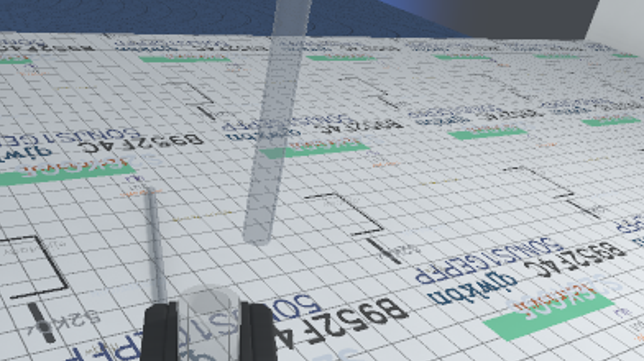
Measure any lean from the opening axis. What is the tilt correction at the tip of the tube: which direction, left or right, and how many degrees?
Right, 6°
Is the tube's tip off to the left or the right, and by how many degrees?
The left, 6°
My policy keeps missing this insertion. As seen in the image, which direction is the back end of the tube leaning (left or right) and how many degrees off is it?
Right, 6 degrees
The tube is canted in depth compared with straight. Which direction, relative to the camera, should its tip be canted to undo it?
Toward the camera
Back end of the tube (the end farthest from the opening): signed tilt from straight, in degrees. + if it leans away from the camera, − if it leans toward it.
-5°
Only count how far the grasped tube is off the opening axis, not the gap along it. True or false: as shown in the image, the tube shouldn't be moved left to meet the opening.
False
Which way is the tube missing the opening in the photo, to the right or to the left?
It's missing it to the right.
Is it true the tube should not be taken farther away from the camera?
Yes
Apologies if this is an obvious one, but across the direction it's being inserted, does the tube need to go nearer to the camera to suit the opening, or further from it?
nearer
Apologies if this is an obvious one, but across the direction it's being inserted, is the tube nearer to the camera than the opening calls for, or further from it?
further
